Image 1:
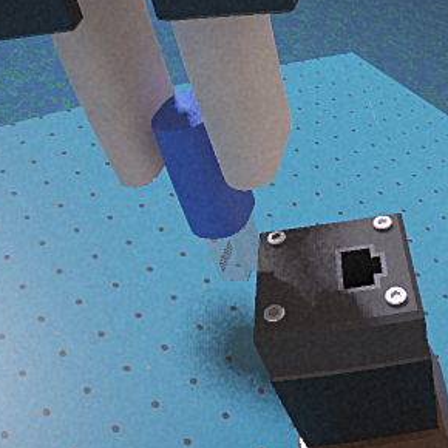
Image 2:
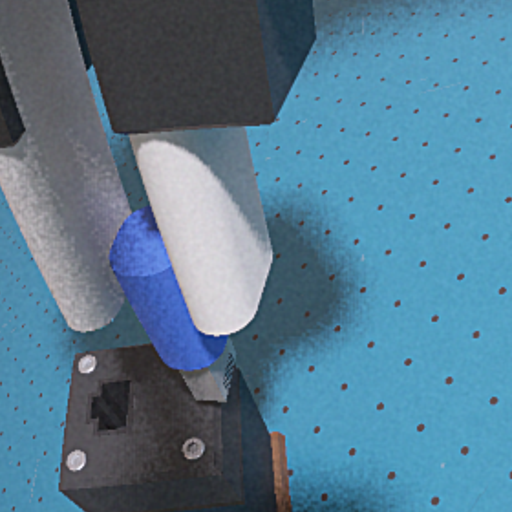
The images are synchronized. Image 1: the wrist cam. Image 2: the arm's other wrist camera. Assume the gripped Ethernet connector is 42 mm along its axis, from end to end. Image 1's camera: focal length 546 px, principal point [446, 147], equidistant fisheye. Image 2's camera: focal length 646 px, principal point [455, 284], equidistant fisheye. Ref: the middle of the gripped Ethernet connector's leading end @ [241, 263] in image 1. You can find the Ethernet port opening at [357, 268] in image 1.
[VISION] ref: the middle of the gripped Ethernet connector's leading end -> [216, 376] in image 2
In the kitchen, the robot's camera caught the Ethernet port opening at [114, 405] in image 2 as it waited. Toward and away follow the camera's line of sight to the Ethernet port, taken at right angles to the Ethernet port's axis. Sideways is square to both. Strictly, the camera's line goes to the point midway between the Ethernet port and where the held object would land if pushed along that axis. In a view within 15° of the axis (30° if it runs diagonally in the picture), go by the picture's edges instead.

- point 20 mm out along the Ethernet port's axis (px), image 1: [344, 204]
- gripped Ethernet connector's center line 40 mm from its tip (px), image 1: [190, 115]
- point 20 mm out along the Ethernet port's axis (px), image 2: [76, 355]
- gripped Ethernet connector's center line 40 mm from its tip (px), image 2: [153, 245]
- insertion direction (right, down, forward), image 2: [-0.03, 0.63, 0.77]
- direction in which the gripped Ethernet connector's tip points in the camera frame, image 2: [-0.03, 0.63, 0.77]
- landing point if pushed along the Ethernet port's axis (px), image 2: [224, 392]
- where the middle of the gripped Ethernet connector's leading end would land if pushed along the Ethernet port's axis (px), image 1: [249, 281]
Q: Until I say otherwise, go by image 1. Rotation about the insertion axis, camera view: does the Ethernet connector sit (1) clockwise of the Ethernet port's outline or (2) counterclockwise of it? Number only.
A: 1
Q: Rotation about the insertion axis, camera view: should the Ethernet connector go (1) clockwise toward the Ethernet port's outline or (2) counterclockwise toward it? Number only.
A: 2
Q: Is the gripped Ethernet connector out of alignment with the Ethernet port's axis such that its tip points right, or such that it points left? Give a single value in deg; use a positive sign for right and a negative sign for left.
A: 0
